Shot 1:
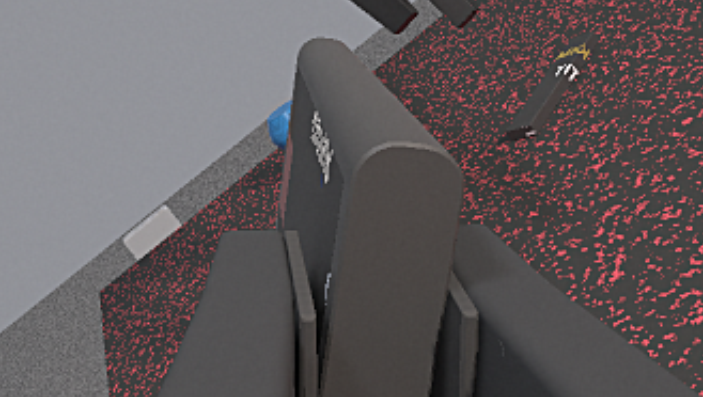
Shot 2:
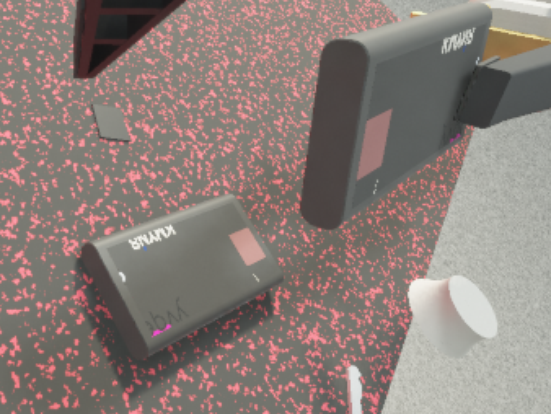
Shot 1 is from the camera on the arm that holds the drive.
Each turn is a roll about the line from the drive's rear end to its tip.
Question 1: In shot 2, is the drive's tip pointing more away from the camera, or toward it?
toward
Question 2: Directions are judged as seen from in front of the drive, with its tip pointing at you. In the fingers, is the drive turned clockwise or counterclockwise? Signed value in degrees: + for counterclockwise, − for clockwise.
8
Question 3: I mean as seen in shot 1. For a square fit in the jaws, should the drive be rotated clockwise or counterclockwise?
counterclockwise
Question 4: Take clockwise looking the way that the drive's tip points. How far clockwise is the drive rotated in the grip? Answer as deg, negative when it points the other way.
8
